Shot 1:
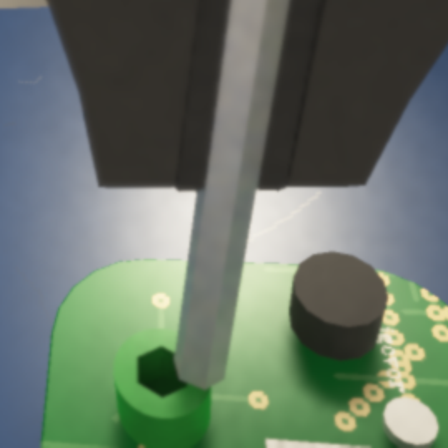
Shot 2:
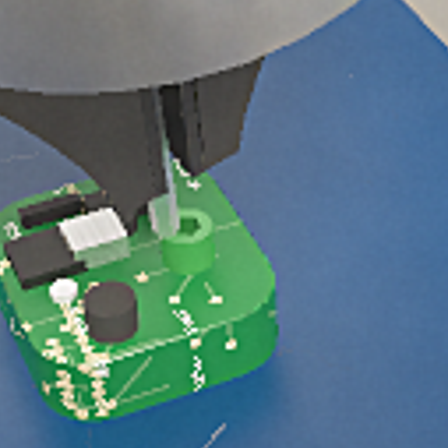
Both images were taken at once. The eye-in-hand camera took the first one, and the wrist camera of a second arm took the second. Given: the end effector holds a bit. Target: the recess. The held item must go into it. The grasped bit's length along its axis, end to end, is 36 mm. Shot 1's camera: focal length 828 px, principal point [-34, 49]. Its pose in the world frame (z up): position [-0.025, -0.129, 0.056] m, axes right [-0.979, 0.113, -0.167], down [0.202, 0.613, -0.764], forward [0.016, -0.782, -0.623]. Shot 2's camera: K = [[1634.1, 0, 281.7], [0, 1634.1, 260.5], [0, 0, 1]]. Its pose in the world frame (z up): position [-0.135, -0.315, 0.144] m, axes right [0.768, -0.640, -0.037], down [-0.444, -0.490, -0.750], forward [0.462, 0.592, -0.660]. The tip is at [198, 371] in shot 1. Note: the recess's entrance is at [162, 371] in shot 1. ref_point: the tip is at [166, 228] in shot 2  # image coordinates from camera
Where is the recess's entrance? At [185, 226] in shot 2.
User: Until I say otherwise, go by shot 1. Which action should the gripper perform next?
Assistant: Swing the bit's top 6° left and 14° closer to the camera, pivoting on its tip. Roll it 10° clockwise, as seen from its top. Shift the bit 2.9 mm left. Then slide it straight in.
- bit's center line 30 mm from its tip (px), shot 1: [249, 33]
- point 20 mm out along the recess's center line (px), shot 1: [155, 214]
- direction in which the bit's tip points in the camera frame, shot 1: [0.02, 0.89, 0.45]
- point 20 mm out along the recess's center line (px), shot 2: [174, 114]
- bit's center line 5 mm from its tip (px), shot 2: [163, 208]
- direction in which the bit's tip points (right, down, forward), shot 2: [0.04, 0.55, 0.84]
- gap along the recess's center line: 0.6 mm
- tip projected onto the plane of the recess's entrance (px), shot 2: [166, 231]
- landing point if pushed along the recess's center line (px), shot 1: [198, 374]
